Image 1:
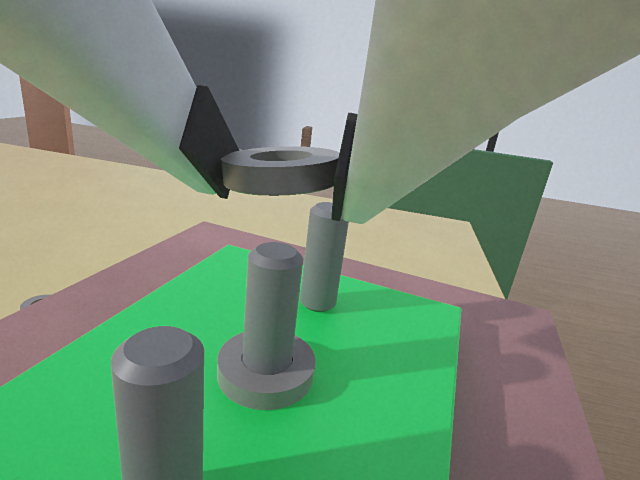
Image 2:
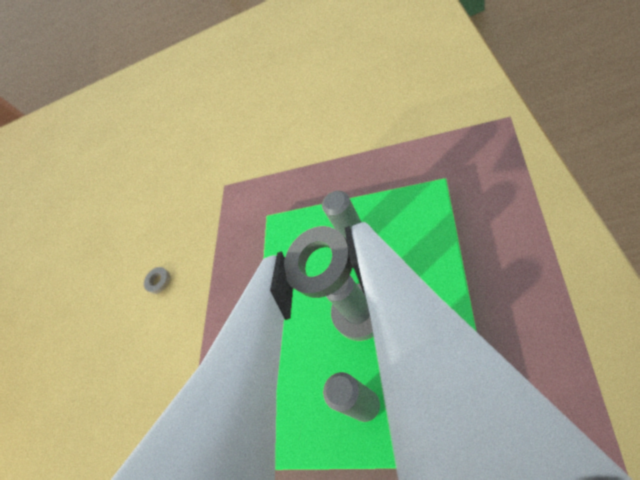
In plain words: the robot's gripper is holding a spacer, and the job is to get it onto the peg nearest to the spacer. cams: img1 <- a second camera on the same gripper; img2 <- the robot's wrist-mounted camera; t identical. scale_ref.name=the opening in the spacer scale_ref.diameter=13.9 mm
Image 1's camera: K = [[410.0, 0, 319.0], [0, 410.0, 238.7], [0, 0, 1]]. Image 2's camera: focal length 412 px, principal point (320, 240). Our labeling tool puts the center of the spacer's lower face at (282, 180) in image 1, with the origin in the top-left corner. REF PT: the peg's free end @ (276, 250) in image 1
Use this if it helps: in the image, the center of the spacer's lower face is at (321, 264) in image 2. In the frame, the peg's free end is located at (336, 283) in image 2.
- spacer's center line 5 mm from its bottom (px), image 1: (281, 158)
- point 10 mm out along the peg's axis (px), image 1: (279, 211)
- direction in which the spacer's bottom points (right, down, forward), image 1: [0.02, 0.93, 0.36]
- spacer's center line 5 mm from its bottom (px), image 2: (315, 259)
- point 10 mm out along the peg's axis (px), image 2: (328, 273)
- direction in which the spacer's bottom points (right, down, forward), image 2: [0.46, 0.42, 0.78]
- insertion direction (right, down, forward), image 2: [0.34, 0.47, 0.82]
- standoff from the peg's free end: 0.0170 m
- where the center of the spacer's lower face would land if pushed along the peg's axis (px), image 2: (335, 282)
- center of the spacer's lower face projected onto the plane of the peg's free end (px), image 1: (277, 249)

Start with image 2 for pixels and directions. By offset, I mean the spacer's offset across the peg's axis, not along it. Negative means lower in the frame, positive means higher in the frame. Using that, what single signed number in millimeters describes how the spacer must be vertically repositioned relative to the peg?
-0.7 mm

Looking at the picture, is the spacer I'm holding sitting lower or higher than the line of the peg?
higher

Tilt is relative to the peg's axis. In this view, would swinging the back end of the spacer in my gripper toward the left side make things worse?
Yes

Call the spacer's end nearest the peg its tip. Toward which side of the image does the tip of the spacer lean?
Right
